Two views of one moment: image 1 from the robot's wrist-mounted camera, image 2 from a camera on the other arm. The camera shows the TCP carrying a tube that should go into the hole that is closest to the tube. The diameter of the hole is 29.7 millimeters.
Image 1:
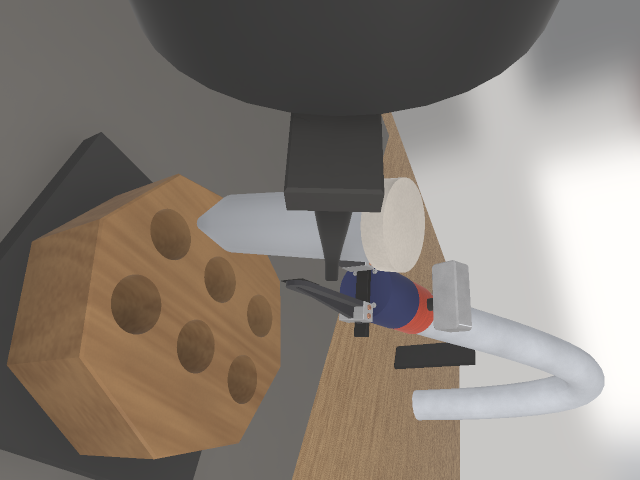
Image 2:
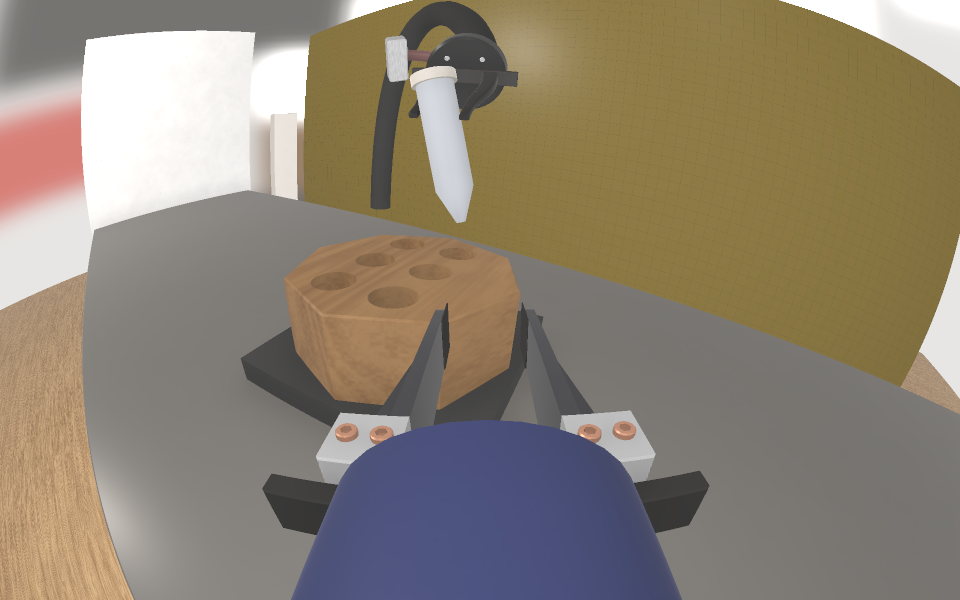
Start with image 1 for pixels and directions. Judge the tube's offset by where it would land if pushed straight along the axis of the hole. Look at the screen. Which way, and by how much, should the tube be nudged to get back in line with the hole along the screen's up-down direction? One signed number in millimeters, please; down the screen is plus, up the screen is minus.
+1 mm
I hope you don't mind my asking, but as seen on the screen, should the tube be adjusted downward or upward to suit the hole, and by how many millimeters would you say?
Downward, 1 mm
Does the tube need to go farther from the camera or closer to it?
Farther from the camera, by 2 mm.
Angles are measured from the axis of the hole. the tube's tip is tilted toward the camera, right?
no
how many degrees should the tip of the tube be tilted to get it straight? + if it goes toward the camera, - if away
+13°
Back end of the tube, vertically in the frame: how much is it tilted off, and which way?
10°, down
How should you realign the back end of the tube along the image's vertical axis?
Tilt it up
